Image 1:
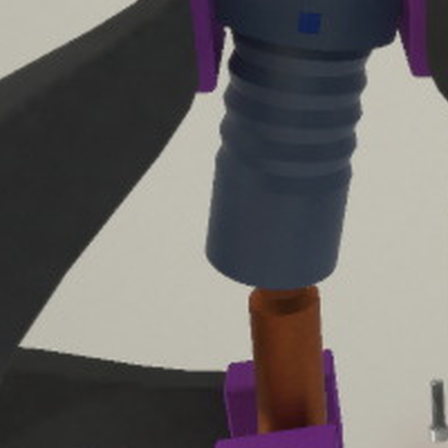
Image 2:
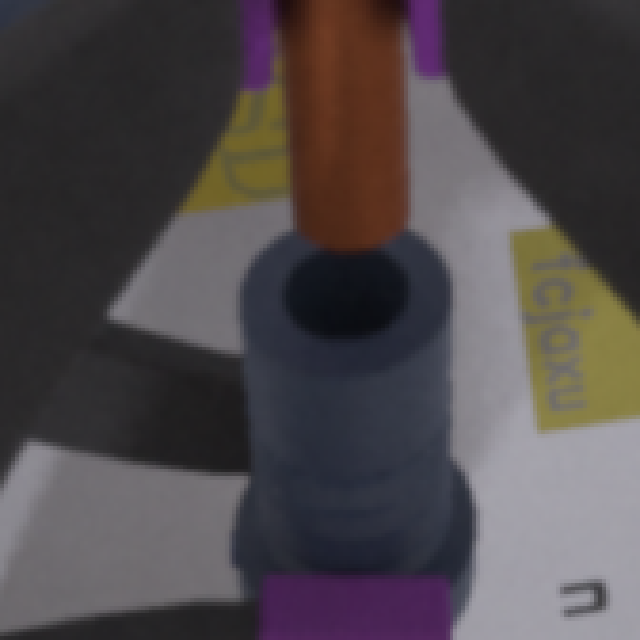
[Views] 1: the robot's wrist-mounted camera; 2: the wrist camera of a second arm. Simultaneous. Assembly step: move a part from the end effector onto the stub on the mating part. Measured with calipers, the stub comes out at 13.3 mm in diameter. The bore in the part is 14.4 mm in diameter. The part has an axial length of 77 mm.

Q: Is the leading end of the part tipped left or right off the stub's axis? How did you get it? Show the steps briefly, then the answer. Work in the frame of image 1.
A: Leading end at (271, 254)
30 mm back along its center line: (293, 100)
If it were straight, that would be at (260, 98)
The difference has a component of 33.1 px right
At about 5.73 px/mm, that's 33.1 / 5.73 = 5.8 mm
Its back end leans asin(5.8 / 30) = 11° that way, so its leading end points left
Answer: Left
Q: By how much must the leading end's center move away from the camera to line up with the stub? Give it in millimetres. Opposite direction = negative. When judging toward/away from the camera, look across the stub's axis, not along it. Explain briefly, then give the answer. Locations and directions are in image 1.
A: Image 1: leading end at (271, 254), stub at (283, 286)
Image 2: leading end at (346, 291), stub at (352, 228)
Let g be the gap along the axis, d the offset away from image 1's camera, and s the offset to the right in image 1
s ≈ -1.7 mm
In image 1 it looks 5.8 mm out along the axis: 0.86 g + 0.51 d = 5.8
In image 2 it looks -1.1 mm across the axis (right is positive): 1.0 d + 0.07 s = -1.1
Solving: g = 7.3 mm, d = -1.0 mm
Answer: +1.0
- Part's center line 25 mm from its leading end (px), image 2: (352, 429)
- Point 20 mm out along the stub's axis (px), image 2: (360, 369)
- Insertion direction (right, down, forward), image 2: [0.00, -0.90, -0.43]
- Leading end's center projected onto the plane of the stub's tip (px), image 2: (343, 237)
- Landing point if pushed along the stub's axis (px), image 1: (274, 289)
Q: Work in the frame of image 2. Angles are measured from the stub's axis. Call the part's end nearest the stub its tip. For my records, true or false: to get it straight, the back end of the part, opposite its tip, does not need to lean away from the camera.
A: True
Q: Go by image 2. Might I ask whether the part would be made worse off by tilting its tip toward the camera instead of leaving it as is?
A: Yes
